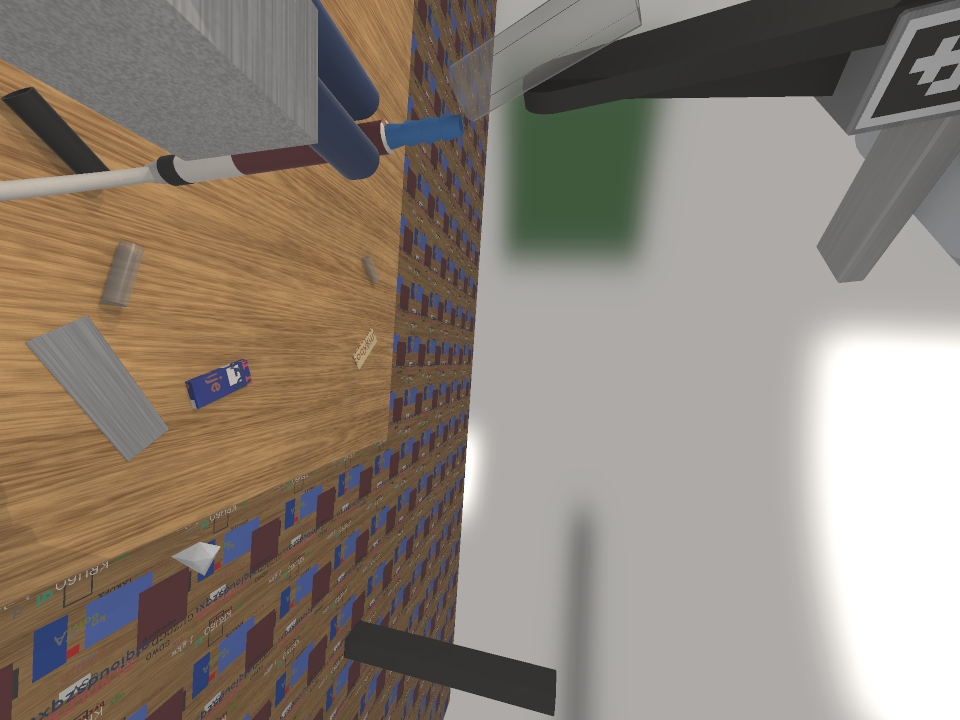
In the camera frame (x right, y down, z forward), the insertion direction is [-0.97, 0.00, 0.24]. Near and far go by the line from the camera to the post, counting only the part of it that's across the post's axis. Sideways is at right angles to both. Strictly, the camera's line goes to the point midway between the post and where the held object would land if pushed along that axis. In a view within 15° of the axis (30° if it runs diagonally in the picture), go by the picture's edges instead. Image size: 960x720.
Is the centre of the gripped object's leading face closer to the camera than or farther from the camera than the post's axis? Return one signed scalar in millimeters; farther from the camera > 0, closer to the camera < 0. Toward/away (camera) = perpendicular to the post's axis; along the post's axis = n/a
-2.4
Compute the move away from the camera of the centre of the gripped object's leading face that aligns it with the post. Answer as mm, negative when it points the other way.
2.4
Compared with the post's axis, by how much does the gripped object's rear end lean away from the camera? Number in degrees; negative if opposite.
-6
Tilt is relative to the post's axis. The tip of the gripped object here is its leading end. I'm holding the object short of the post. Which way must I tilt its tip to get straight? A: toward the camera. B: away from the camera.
A
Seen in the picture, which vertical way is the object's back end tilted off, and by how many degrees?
Up, 17°
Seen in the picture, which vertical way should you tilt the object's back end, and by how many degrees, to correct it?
Down, 17°
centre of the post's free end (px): (461, 125)
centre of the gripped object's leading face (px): (462, 94)
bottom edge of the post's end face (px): (462, 136)
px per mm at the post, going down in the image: 5.5
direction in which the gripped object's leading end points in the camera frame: [-0.86, 0.18, 0.48]
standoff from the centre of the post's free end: 1.6 mm
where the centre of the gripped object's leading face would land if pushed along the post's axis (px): (454, 96)
